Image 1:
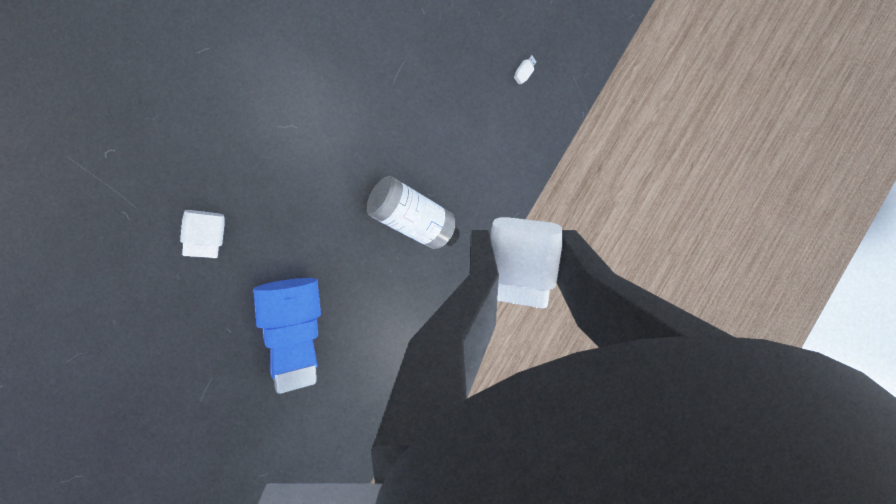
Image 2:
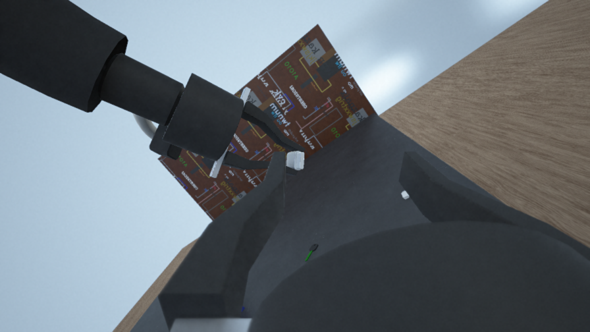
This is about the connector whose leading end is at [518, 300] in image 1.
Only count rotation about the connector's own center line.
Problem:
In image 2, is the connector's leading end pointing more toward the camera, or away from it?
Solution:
Toward
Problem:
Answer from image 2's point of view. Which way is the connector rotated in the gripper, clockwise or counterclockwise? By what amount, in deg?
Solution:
Counterclockwise, 17°
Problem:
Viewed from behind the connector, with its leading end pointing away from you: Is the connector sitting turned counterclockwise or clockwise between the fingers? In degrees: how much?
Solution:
Clockwise, 17°
